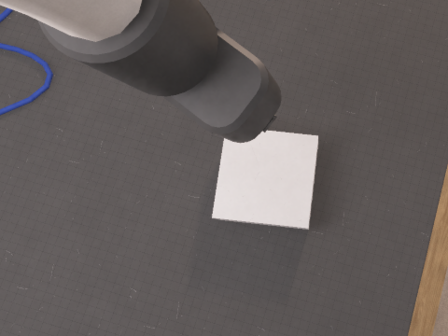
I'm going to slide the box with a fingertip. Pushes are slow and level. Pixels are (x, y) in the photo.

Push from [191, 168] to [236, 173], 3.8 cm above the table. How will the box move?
It slides along with almost no turn.
